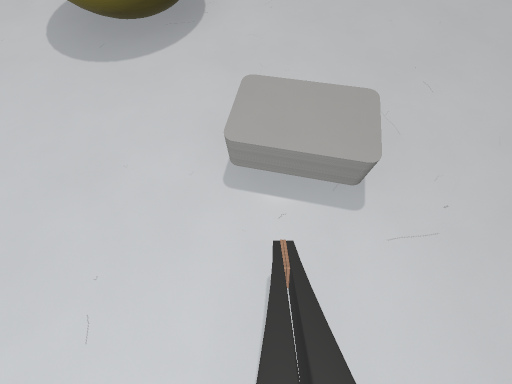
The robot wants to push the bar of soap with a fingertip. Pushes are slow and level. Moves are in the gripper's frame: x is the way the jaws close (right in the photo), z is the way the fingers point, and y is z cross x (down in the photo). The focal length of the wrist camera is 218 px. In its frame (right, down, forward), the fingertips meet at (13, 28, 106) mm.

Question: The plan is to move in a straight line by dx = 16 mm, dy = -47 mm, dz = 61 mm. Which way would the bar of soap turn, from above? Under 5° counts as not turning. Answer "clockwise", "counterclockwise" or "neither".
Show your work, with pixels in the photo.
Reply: The push goes from (282, 248) to (301, 125).
In the photo, it goes mostly up.
The center of mass is at (300, 128). Projected to the push's height, it's at (301, 124).
The push's line passes through the center of mass.
Pushing up, through the center of mass, slides it with almost no turn.
Answer: neither
